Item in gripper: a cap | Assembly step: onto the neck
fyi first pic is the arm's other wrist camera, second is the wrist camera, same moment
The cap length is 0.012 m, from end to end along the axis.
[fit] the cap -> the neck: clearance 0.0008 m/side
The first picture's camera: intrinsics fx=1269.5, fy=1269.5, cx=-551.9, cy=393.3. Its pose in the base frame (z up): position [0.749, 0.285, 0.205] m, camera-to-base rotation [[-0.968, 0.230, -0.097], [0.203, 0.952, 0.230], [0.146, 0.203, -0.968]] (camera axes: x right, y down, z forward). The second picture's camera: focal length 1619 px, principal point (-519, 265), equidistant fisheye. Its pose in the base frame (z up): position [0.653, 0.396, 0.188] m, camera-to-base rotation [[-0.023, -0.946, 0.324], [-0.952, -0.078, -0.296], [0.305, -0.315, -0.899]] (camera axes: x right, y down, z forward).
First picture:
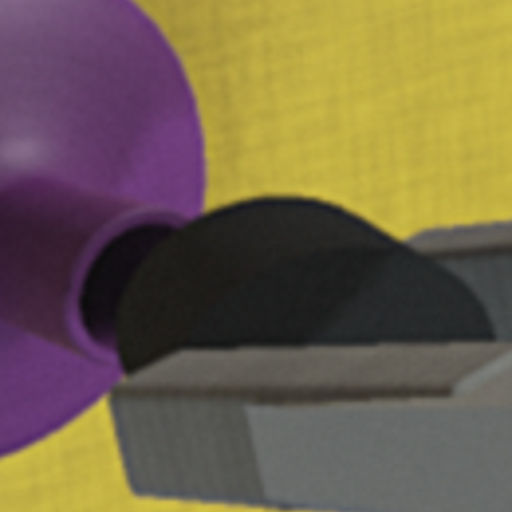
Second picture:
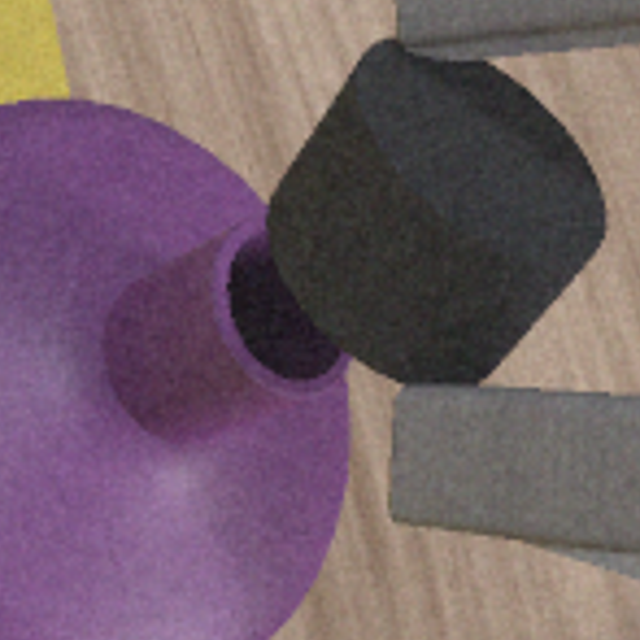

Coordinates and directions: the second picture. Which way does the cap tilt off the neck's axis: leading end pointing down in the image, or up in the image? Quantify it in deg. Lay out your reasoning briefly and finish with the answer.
Leading end at (387, 275)
10 mm back along its center line: (466, 170)
If it were straight, that would be at (490, 225)
The difference has a component of 59.8 px up in the image
At about 16.59 px/mm, that's 59.8 / 16.59 = 3.6 mm
Its back end leans asin(3.6 / 10) = 21° that way, so its leading end points down in the image
=> down, 21°
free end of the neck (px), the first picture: (140, 289)
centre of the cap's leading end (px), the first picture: (254, 318)
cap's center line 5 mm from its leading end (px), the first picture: (281, 344)
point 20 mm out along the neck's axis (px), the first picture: (351, 362)
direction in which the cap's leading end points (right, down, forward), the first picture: [0.18, -0.41, 0.90]
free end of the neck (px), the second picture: (289, 304)
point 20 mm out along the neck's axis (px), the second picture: (480, 208)
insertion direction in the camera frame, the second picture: [-0.18, 0.30, 0.94]
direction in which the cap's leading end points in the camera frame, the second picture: [-0.14, 0.64, 0.76]
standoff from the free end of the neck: 10.4 mm
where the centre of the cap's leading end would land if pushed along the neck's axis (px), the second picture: (292, 320)
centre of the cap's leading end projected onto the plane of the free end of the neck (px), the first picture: (154, 285)
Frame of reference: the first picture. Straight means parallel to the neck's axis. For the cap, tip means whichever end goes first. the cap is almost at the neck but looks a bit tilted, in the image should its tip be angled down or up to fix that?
its tip should be angled down.
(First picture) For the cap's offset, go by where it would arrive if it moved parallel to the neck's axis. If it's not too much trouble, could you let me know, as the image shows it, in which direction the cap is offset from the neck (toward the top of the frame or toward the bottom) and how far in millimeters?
Toward the top of the frame, 0.7 mm
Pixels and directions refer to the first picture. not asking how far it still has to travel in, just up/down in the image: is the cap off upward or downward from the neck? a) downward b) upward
b
